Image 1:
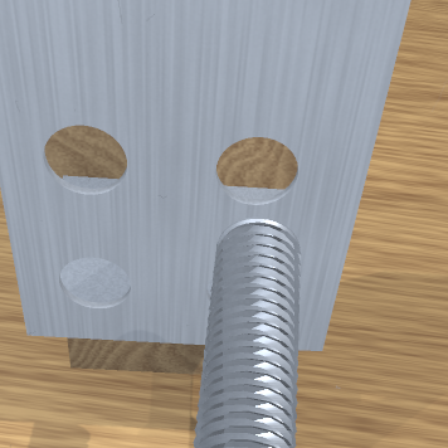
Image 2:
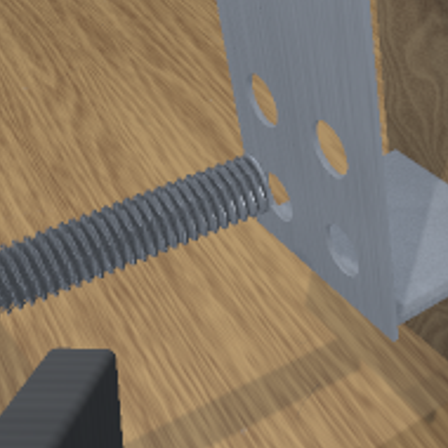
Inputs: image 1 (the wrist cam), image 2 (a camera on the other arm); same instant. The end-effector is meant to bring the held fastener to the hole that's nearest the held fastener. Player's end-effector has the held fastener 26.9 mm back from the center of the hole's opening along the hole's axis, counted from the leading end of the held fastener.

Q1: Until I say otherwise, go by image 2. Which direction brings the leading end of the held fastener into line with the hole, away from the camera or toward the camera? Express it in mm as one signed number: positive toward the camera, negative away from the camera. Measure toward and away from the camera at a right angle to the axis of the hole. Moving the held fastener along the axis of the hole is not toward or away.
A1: -0.1
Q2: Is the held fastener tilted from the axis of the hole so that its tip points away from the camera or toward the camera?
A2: Toward
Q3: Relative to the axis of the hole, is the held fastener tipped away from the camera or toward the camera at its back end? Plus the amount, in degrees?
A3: Away, 2°
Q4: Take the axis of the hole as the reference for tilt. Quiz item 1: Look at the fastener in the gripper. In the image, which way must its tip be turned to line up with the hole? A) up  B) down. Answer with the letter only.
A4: A
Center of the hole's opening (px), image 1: (257, 172)
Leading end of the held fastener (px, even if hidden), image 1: (258, 248)
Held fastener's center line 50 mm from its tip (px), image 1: (246, 419)
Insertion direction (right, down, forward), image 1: [0.01, -0.83, 0.55]
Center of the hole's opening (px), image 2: (329, 149)
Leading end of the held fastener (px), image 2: (258, 182)
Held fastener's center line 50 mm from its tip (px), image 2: (104, 241)
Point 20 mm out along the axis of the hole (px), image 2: (276, 173)
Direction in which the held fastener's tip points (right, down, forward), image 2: [0.83, -0.34, 0.43]
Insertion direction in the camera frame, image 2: [0.80, -0.40, 0.45]
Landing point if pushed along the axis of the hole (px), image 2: (329, 149)
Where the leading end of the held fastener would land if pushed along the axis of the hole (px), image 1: (257, 172)
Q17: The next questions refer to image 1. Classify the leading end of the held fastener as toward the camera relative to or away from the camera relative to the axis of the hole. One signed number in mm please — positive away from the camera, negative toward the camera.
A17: 0.0
